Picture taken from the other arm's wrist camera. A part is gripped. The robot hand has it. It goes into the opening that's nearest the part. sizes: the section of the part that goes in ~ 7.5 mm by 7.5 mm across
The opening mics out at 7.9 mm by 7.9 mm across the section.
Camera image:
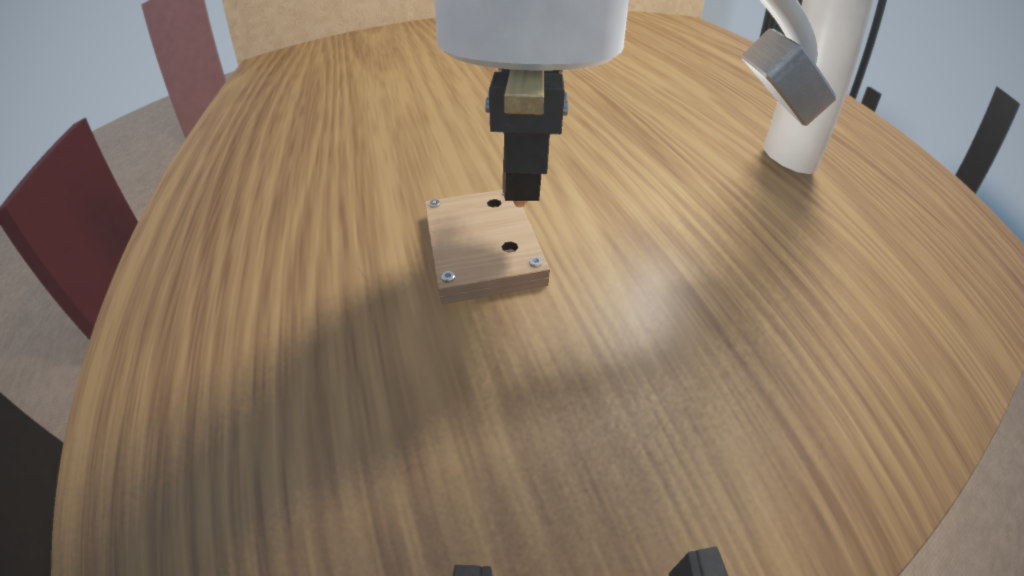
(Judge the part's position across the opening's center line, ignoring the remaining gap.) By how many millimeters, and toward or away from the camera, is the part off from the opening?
1.3 mm away from the camera.
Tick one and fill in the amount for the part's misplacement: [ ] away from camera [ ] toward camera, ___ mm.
Away from camera, 1.3 mm
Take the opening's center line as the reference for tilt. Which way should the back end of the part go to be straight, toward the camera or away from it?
Toward the camera, by 7°.
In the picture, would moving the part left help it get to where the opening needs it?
Yes
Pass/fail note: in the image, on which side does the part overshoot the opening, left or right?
Right
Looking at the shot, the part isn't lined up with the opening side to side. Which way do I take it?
Left
